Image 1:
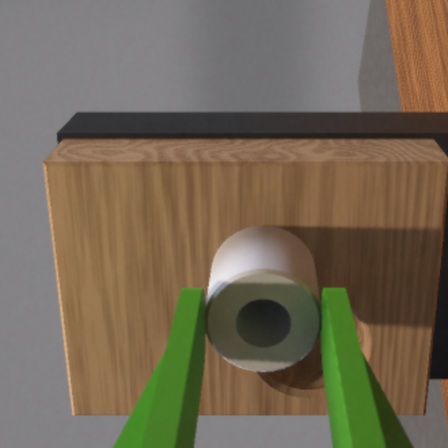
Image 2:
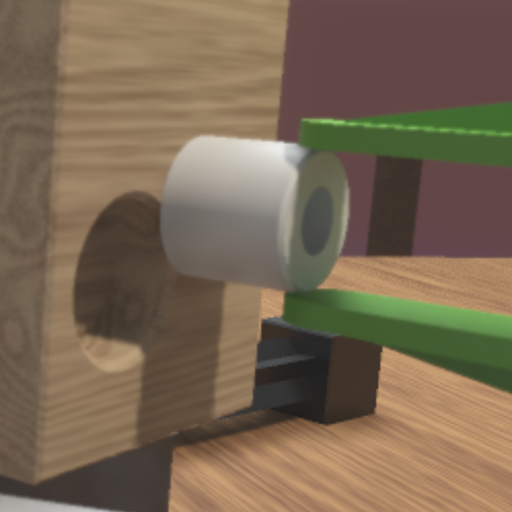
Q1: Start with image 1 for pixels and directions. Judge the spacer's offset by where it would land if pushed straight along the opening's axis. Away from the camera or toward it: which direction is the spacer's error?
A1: Toward the camera.

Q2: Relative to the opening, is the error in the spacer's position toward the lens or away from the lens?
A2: Toward the lens

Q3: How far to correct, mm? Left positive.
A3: -11.8 mm

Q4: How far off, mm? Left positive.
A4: 11.8 mm
